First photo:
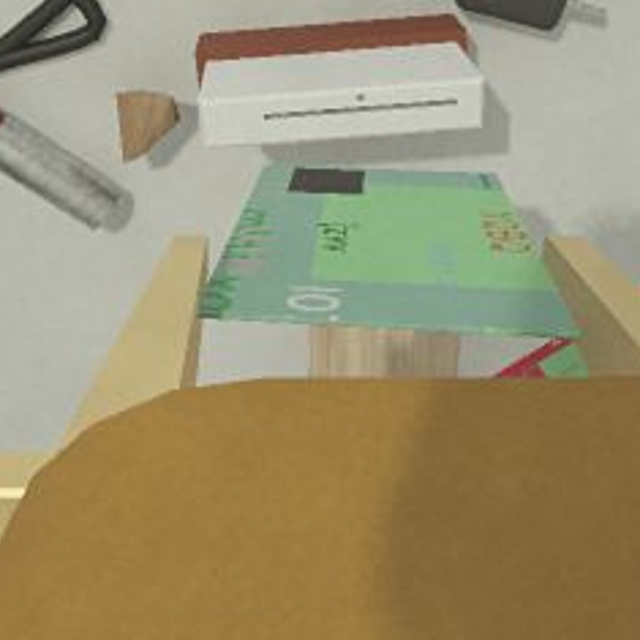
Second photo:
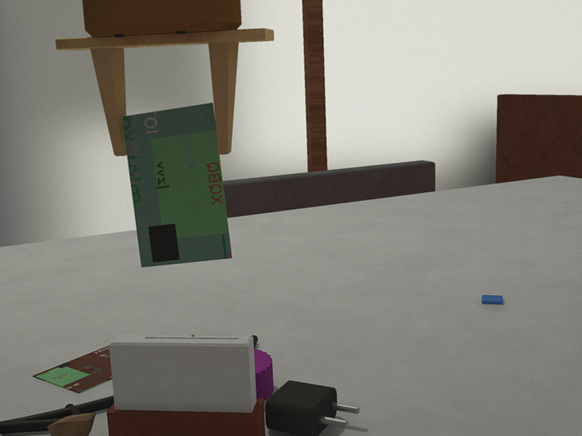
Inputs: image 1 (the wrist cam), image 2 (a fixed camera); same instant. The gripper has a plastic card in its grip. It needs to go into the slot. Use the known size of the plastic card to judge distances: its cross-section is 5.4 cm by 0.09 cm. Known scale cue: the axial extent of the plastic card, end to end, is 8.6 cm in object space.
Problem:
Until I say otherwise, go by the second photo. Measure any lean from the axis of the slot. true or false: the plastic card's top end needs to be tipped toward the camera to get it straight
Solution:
true
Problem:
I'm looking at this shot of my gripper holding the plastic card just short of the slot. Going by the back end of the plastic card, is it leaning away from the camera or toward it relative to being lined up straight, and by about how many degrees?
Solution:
Away from the camera, 10°
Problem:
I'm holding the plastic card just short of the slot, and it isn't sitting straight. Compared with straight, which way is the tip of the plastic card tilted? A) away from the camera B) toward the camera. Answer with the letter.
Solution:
B
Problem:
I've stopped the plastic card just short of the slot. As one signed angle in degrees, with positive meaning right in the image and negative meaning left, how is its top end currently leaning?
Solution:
-3°
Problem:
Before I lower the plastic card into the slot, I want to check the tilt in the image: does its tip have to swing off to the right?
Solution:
No
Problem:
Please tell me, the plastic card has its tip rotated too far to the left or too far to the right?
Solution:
Too far to the right.
